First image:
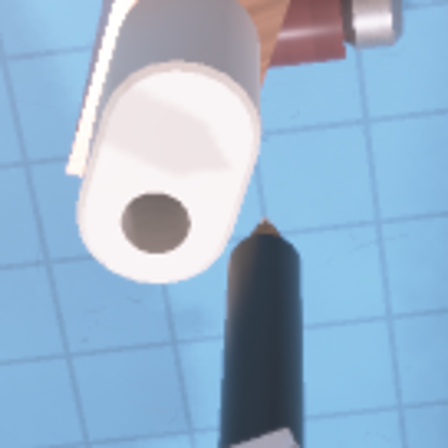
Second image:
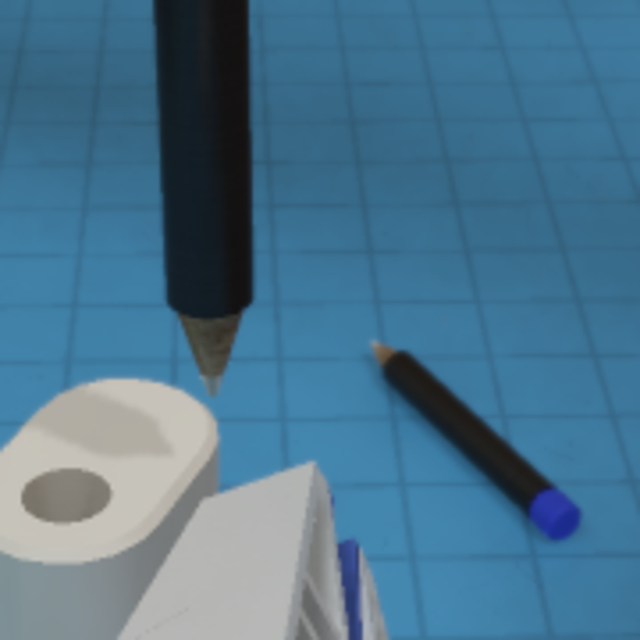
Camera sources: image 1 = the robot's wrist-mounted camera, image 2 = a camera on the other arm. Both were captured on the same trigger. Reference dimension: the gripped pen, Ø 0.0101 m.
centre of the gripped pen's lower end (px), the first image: (265, 219)
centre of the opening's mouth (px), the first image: (155, 223)
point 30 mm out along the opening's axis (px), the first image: (145, 327)
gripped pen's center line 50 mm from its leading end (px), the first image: (261, 419)
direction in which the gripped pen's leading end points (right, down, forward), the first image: [0.01, -0.46, 0.89]
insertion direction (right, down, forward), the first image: [0.00, -0.46, 0.89]
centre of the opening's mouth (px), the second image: (66, 495)
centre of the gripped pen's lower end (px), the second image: (213, 394)
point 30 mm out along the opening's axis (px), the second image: (54, 271)
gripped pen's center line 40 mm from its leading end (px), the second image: (203, 81)
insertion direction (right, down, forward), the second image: [0.00, 0.88, 0.47]
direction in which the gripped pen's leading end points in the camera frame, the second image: [0.01, 0.88, 0.47]
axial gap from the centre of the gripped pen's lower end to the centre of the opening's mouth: 1.09 cm
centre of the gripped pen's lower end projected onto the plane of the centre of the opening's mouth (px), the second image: (213, 472)
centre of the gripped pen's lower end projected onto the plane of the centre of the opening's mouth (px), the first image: (264, 185)
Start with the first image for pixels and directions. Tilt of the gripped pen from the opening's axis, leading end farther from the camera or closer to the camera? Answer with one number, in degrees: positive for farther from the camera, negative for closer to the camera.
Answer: 0
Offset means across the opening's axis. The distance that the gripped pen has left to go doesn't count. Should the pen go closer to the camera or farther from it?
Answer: Farther
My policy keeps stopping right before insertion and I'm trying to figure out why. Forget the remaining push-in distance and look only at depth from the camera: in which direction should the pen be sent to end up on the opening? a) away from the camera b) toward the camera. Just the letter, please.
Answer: a
